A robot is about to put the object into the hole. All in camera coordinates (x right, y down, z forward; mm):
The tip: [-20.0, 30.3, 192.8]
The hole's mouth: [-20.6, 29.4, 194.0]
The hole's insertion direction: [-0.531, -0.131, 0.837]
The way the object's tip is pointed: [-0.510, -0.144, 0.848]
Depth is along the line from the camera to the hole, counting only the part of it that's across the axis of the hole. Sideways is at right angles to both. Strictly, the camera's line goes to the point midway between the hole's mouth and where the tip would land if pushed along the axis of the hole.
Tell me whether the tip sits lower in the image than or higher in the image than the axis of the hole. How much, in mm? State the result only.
Lower, 0.7 mm

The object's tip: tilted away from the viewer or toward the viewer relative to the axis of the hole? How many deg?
Away, 1°

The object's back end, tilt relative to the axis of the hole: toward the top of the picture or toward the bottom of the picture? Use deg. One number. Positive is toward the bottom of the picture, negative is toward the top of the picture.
1
